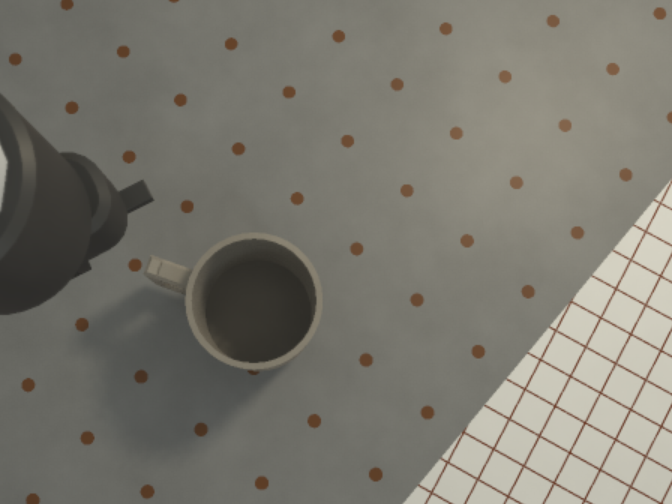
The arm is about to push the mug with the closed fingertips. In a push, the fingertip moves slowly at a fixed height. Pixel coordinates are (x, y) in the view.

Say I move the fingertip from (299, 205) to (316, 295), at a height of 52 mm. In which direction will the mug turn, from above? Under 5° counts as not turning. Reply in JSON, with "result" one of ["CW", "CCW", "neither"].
{"result": "CW"}
